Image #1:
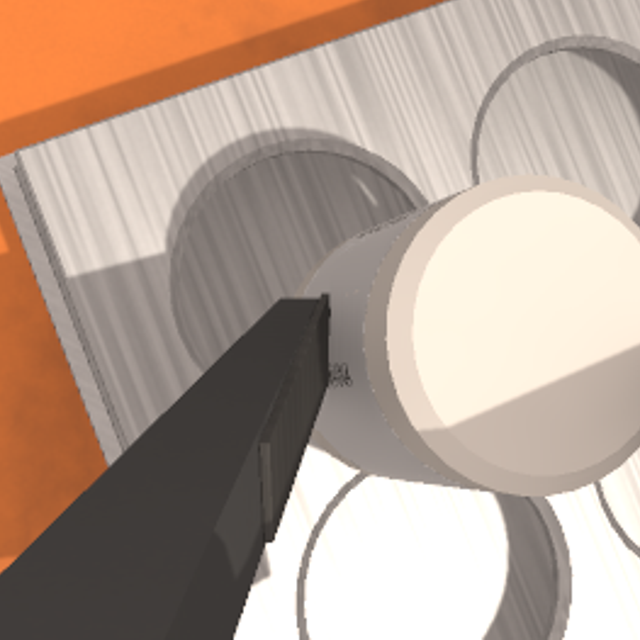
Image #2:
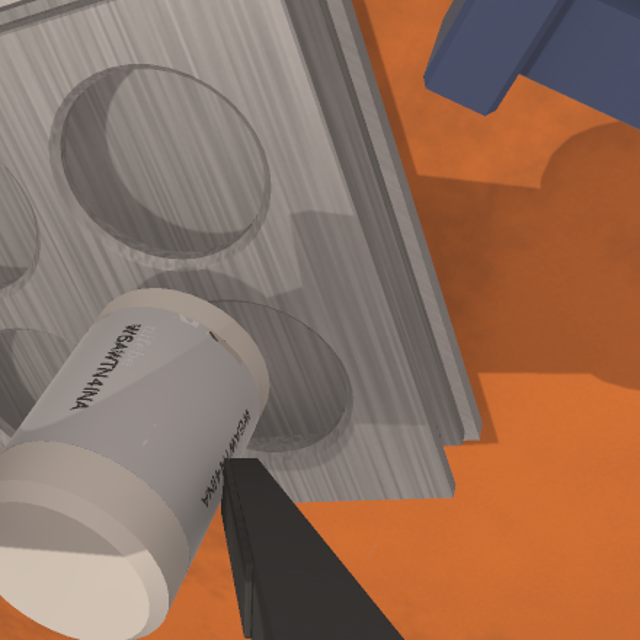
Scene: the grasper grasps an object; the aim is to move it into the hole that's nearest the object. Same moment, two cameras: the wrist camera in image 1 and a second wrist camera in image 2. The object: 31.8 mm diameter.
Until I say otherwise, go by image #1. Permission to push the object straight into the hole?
Not yet. Tilt the object's back end 3° to the left, pivoting on its leading end. Shift the object 10 mm to the left and 10 mm toward the top of the picture. Then guide it straight in.
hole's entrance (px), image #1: [314, 277]
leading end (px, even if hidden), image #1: [400, 350]
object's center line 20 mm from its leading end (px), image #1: [451, 343]
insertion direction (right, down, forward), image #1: [-0.35, 0.20, 0.92]
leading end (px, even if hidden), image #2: [183, 357]
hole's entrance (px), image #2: [247, 385]
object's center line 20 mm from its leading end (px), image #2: [137, 437]
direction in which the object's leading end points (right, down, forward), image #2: [0.39, -0.57, 0.72]
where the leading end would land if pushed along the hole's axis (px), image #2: [196, 331]
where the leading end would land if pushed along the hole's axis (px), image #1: [386, 351]
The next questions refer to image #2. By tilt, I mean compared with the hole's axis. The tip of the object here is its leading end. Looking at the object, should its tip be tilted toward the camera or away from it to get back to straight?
away
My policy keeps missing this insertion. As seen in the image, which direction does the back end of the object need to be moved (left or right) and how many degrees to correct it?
Right, 3 degrees
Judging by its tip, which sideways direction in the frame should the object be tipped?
Left
